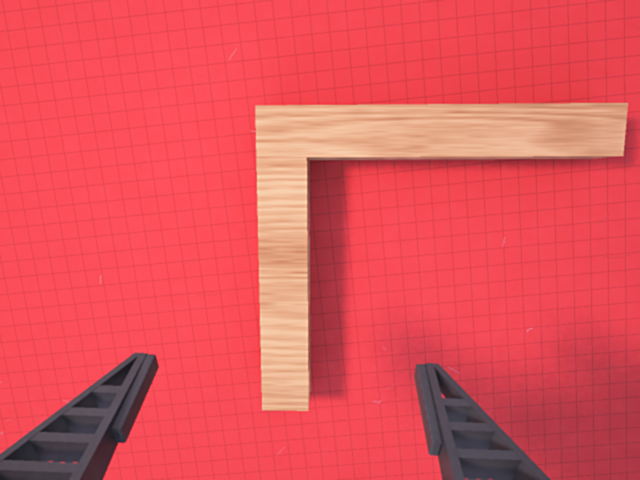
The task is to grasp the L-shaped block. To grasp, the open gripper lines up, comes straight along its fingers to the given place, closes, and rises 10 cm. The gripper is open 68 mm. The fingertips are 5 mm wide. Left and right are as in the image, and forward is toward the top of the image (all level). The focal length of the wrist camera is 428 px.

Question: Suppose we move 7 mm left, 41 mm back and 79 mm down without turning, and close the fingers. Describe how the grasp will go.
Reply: It's held firmly, and lifts cleanly.

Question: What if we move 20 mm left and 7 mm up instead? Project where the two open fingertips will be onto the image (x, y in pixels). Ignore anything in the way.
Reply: [68, 370] and [340, 380]

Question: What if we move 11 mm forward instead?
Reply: [156, 319] and [415, 328]
